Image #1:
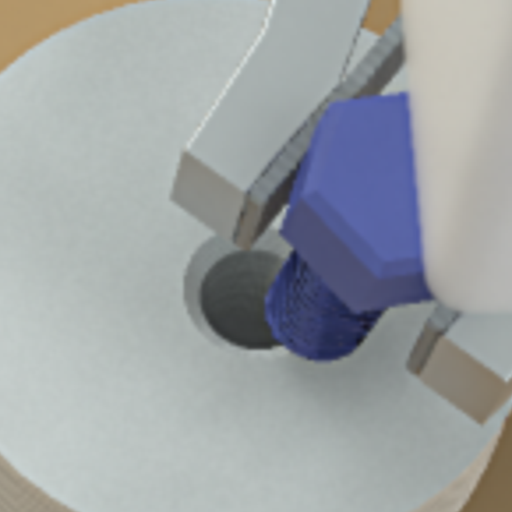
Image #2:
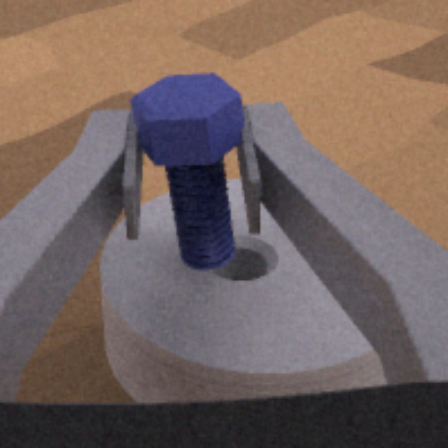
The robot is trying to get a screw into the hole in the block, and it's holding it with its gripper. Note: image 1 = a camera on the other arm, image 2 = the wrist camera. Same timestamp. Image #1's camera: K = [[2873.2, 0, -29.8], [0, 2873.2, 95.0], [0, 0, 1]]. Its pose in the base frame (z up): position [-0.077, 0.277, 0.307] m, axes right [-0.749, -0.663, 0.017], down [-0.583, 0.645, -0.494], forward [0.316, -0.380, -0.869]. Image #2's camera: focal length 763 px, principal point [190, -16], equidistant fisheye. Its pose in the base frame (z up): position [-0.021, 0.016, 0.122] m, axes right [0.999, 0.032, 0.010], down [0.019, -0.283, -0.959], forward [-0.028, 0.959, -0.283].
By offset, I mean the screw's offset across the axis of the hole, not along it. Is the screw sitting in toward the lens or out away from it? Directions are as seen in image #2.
in

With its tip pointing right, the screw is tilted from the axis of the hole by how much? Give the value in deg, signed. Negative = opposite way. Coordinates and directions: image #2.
8

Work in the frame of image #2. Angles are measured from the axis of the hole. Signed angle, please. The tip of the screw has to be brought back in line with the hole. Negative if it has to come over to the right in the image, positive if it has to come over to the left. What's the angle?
8°

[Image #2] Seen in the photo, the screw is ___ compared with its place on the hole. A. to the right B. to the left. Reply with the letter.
B

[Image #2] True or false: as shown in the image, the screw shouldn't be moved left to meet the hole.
True
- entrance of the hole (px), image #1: [257, 291]
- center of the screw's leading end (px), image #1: [317, 312]
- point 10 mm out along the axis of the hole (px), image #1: [266, 250]
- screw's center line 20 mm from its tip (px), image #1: [362, 246]
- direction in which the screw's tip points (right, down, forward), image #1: [-0.12, 0.41, 0.90]
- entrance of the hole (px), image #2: [240, 257]
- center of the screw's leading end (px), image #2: [208, 254]
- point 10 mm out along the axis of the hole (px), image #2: [242, 219]
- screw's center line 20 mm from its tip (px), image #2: [196, 175]
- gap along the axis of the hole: 1.8 mm
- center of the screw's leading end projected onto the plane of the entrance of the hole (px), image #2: [208, 261]
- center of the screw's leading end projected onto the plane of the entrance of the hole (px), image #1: [315, 319]
